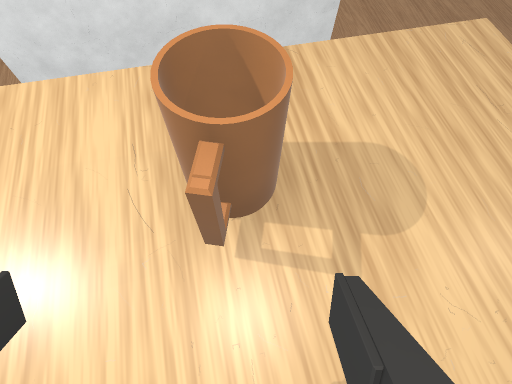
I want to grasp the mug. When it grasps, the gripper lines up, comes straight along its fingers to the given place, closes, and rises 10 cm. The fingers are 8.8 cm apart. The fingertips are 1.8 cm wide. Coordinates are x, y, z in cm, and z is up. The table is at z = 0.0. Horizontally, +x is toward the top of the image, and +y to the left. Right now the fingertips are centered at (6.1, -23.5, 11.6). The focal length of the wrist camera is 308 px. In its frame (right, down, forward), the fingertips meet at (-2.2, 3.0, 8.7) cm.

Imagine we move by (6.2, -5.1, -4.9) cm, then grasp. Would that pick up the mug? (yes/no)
no
